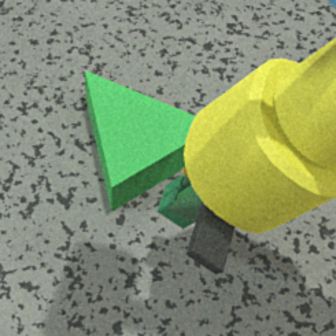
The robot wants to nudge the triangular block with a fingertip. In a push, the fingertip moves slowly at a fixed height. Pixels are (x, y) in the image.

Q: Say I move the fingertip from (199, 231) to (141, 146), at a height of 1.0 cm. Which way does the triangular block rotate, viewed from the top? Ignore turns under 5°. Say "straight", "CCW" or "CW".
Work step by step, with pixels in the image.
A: In the image, it goes mostly up.
The center of mass is at (136, 137).
The push's line passes through the center of mass.
Pushing up, through the center of mass, slides it with almost no turn.
Answer: straight
